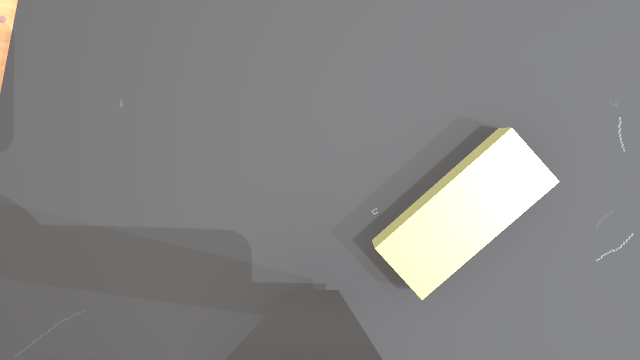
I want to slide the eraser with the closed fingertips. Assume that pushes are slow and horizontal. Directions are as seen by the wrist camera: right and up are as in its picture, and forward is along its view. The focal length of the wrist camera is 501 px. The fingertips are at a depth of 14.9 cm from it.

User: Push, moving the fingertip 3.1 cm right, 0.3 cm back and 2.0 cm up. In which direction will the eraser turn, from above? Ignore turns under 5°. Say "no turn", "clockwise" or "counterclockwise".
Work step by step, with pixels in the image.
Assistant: The push goes from (313, 307) to (418, 240).
In the image, it goes mostly right.
The center of mass is at (461, 212).
The push's line passes through the center of mass.
Pushing right, through the center of mass, slides it with almost no turn.
Answer: no turn
